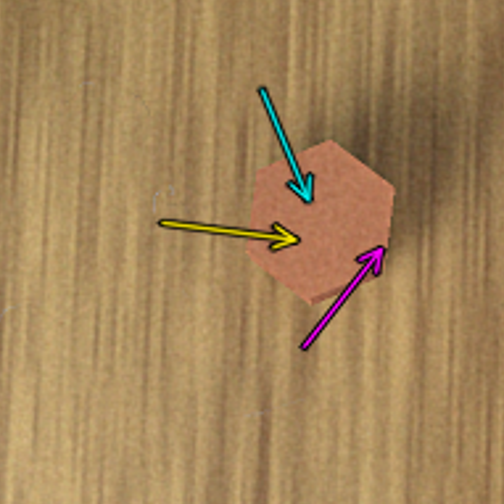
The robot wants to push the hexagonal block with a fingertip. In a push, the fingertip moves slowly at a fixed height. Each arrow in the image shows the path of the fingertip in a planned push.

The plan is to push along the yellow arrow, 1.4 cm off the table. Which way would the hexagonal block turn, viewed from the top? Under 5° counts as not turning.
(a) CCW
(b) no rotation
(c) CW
a
